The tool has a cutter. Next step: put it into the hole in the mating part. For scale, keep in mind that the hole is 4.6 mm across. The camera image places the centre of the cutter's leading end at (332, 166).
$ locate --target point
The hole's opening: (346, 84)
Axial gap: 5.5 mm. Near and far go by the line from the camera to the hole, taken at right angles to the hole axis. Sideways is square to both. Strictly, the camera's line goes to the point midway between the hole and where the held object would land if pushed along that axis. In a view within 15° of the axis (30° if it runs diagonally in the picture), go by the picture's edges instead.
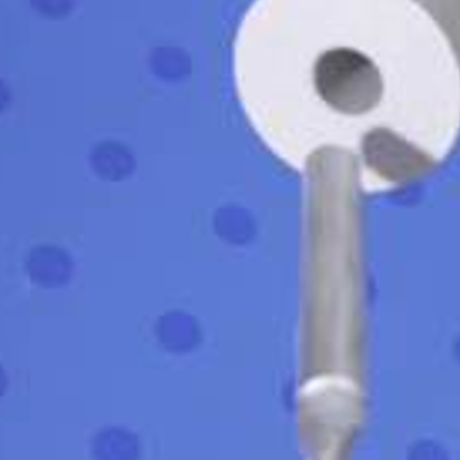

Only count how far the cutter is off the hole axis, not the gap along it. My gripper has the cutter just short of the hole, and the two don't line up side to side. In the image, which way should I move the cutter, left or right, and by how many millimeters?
Left, 2.2 mm
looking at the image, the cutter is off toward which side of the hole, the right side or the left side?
the right side
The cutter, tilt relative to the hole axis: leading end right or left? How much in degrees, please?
Left, 17°
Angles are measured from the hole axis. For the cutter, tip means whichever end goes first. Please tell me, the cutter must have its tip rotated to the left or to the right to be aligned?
To the right.
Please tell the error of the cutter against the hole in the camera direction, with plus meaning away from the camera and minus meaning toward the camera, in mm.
+1.6 mm
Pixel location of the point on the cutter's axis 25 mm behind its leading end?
(331, 441)
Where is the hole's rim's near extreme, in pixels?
(365, 58)
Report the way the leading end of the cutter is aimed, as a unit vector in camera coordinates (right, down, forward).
[-0.01, -0.62, 0.79]
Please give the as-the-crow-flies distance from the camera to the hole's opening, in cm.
10.0 cm
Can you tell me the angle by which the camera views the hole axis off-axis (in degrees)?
33°
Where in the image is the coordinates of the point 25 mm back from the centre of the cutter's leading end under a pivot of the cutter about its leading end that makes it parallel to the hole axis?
(155, 418)
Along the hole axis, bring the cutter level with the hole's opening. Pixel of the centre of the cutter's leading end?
(362, 123)
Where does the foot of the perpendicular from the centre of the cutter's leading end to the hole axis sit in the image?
(315, 126)
